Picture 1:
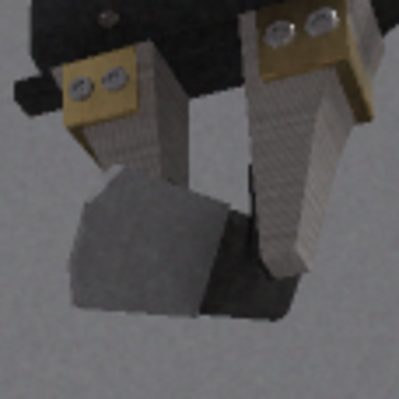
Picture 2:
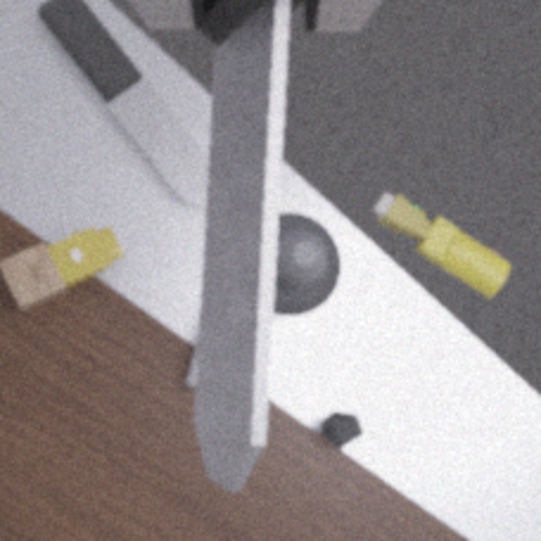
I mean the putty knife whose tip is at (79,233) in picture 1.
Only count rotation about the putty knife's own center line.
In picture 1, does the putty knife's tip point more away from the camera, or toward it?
Toward
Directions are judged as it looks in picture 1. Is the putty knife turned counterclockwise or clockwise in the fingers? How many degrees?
Clockwise, 23 degrees
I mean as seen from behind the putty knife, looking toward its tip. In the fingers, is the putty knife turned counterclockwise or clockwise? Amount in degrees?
Counterclockwise, 23 degrees
